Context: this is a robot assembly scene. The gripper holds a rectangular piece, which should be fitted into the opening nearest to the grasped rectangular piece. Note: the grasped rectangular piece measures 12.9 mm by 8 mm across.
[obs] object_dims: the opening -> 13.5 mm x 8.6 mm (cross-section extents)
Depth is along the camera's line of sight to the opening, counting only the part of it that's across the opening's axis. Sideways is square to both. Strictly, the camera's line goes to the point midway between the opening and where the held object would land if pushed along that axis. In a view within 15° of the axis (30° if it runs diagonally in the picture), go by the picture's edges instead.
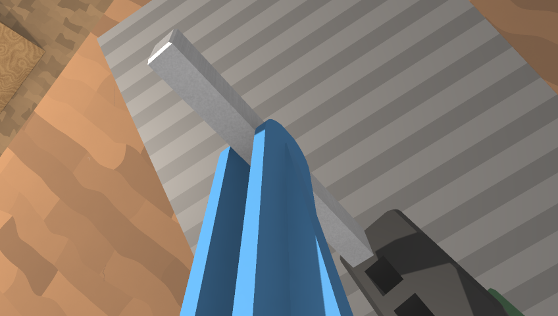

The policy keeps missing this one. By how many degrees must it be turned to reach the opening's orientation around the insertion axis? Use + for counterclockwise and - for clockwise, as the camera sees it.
13°
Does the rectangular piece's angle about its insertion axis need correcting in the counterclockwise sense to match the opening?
Yes.
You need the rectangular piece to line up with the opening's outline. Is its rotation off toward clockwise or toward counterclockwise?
It's off toward clockwise.
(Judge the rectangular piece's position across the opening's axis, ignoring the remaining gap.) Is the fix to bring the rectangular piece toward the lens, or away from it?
Toward the lens, 6.5 mm.
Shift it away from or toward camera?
Toward
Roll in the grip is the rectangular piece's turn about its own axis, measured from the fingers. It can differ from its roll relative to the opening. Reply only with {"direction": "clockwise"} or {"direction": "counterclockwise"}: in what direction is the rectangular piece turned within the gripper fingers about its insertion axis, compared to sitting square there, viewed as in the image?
{"direction": "counterclockwise"}
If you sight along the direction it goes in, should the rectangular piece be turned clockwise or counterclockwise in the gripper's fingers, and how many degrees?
Clockwise, 6 degrees
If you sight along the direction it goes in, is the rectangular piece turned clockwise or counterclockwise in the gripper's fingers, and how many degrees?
Counterclockwise, 6 degrees
